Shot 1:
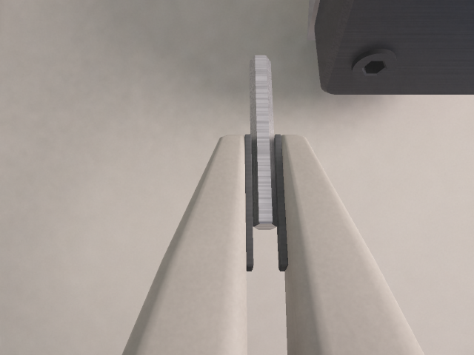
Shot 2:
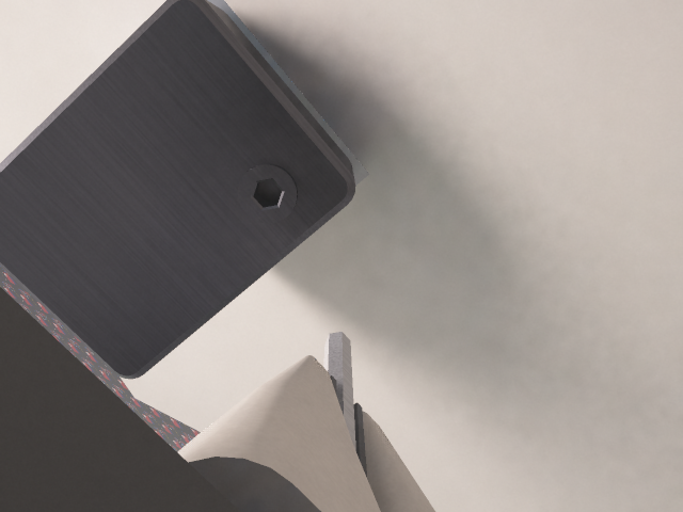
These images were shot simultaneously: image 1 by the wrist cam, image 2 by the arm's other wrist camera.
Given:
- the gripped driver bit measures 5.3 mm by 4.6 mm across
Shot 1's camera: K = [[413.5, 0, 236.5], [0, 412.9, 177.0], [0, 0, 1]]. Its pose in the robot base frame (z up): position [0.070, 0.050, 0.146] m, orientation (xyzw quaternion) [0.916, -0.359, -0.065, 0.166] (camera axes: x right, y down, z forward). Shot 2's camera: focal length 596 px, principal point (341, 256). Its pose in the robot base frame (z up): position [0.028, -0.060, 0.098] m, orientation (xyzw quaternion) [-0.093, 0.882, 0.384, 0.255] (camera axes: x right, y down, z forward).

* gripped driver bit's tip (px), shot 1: (259, 60)
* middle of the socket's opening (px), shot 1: (374, 68)
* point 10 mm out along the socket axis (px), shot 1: (380, 98)
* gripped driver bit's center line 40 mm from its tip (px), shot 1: (264, 212)
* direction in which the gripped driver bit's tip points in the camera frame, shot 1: [0.00, -0.90, 0.44]
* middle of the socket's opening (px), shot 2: (267, 194)
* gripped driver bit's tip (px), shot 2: (337, 342)
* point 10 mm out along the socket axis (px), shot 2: (261, 204)
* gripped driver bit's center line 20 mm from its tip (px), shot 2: (337, 390)
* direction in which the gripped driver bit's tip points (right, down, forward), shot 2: [-0.01, -0.28, 0.96]
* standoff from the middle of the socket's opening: 4.9 mm
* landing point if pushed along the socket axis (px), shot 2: (337, 332)
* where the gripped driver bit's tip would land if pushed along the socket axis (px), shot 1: (259, 45)
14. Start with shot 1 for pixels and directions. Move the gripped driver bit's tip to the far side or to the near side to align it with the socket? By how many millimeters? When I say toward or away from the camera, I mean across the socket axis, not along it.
far side, 16.1 mm
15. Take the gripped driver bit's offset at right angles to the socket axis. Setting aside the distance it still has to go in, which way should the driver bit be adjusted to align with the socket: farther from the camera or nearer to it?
Farther
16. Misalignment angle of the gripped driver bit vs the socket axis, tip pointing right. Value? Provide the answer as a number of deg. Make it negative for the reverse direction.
0
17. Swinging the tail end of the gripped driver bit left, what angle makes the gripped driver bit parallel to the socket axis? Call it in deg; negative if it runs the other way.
0
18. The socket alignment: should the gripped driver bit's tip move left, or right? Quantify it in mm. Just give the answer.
right, 28.4 mm
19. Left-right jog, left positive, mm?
-28.4 mm
